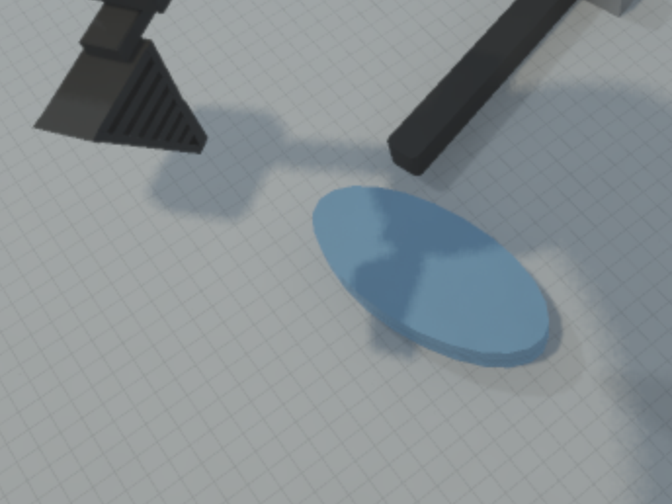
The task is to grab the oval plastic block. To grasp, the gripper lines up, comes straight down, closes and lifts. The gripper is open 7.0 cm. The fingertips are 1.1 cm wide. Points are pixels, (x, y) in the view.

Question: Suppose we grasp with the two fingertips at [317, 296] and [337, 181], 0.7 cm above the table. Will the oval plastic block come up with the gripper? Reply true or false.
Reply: false
